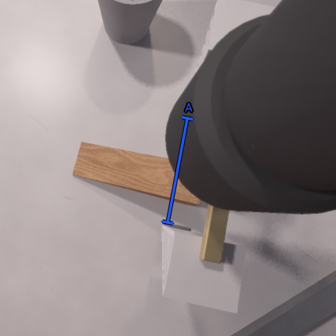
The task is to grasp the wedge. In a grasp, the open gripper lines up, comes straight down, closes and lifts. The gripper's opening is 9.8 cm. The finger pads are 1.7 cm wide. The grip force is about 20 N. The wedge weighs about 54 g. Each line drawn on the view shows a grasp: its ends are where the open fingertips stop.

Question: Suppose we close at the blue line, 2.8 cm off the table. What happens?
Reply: It's held firmly, and lifts cleanly.
